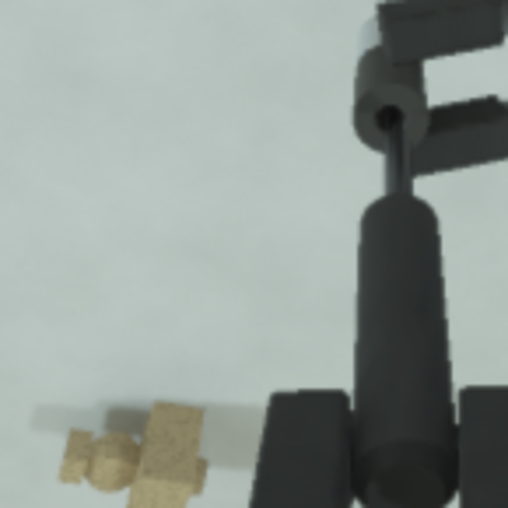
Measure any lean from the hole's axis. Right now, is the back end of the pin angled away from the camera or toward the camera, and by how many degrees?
Away from the camera, 5 degrees

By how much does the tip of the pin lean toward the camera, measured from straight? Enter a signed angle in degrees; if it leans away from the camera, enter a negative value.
5°

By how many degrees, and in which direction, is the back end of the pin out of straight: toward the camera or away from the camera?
5°, away from the camera

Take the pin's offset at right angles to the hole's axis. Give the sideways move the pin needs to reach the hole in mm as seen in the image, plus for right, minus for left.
-1.3 mm
